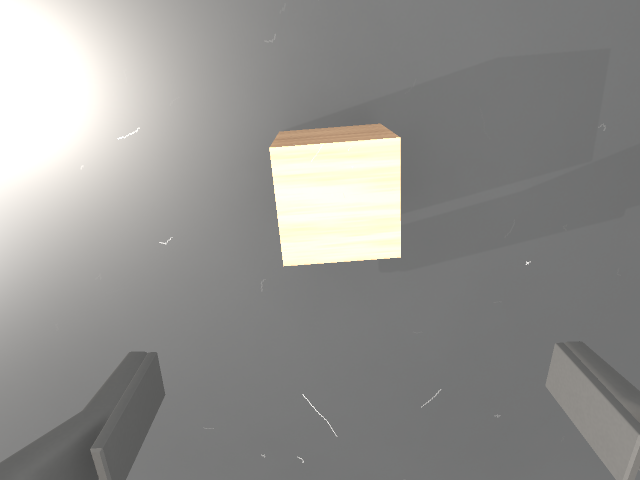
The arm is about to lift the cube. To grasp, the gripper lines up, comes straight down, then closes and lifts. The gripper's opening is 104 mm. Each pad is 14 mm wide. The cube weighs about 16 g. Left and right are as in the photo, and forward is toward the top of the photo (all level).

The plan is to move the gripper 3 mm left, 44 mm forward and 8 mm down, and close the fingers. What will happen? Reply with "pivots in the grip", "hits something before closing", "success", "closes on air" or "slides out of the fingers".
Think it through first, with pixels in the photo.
Open fingertips: [136, 204] and [558, 196]
Their height above the table: 27 mm
Way in: clear.
The fingers overlap it by 3 mm from their tips.
Width at the pads: 30 mm
Once gripped, the pads press on it head-on.
Weight: about 16 g
Center of mass: [335, 189], 1 mm horizontally from the middle of where it's gripped
The pads can hold that.
Answer: success
